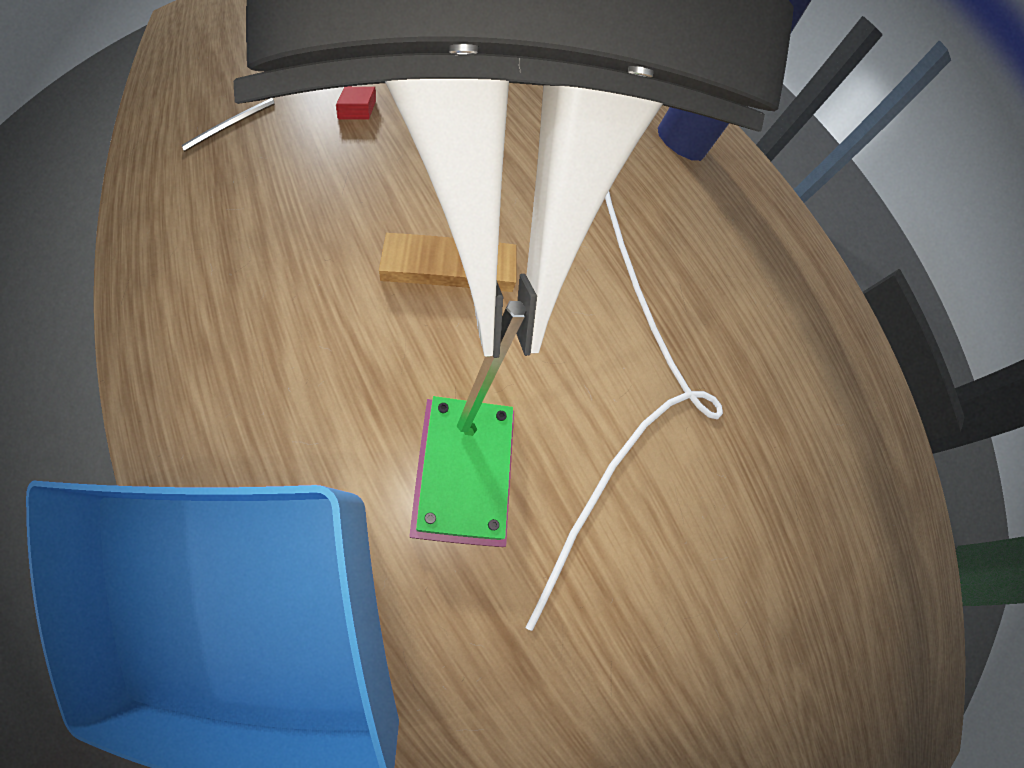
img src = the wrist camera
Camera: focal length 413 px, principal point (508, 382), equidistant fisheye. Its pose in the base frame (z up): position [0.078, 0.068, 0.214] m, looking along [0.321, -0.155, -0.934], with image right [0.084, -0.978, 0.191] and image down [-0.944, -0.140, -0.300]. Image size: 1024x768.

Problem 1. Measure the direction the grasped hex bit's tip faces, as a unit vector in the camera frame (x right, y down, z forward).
[-0.27, 0.48, 0.83]

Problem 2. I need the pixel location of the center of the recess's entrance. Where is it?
(469, 428)

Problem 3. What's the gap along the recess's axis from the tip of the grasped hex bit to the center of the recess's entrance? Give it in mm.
3.4 mm

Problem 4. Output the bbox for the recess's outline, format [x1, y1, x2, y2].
[462, 421, 477, 435]

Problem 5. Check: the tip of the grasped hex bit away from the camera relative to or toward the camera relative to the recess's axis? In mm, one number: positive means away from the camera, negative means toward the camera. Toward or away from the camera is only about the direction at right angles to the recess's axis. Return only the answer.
-1.0

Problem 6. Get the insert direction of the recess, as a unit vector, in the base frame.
[-0.13, 0.00, -0.99]

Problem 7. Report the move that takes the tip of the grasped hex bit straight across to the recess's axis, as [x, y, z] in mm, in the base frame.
[0.3, -3.1, 0.0]

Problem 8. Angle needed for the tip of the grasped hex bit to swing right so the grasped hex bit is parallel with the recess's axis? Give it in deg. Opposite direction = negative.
3

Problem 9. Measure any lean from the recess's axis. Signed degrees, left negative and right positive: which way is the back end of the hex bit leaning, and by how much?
+3°

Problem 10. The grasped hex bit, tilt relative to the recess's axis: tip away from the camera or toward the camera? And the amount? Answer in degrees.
5 deg toward

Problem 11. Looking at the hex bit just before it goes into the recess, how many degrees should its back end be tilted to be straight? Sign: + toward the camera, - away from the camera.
+5°

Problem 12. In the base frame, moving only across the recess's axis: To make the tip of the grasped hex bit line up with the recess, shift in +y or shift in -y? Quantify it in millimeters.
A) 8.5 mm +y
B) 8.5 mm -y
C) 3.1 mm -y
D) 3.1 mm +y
C

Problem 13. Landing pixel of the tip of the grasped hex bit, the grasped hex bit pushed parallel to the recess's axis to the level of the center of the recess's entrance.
(462, 428)

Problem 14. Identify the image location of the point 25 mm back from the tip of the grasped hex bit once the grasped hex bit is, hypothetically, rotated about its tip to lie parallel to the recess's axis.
(469, 405)

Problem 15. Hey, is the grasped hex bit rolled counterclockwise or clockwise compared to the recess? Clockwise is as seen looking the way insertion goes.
Counterclockwise

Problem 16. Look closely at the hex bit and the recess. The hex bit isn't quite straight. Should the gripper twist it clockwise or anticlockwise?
clockwise

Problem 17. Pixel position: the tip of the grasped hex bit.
(463, 426)
